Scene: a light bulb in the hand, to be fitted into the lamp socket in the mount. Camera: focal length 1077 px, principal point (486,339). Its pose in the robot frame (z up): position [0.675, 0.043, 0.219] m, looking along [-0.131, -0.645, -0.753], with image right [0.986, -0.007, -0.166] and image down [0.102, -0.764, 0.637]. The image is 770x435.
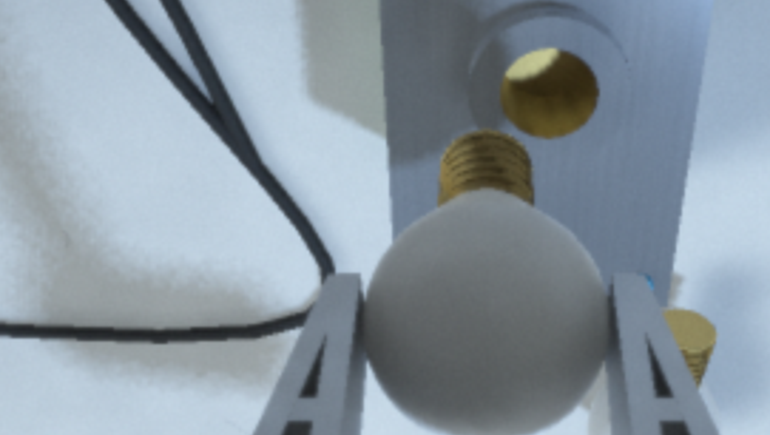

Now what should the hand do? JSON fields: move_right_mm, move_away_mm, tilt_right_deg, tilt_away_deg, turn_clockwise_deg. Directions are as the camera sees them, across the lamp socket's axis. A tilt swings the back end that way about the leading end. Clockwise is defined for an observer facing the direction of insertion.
{"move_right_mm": 9.6, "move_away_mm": -5.5, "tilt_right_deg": -1, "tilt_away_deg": -7, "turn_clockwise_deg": 0}
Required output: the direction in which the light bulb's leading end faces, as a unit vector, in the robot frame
[-0.16, 0.13, -0.98]
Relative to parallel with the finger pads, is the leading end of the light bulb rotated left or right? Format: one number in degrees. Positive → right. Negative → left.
0
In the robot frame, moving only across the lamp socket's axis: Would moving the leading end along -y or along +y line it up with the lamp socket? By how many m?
+y, 0.0057 m
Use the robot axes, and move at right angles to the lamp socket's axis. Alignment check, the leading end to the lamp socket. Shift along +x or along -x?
+x
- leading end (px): (486,165)
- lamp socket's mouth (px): (549,95)
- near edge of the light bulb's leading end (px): (485,128)
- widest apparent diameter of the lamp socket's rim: 99 px
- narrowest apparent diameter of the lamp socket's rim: 89 px
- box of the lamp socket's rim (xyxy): [500, 49, 598, 138]
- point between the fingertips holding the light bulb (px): (486,308)
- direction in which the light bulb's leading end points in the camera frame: [0.00, -0.74, 0.67]
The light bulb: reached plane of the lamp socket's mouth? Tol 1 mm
no
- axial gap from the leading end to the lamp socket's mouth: 0.0112 m
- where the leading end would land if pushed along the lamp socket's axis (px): (487,127)
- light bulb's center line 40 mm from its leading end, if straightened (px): (479,338)
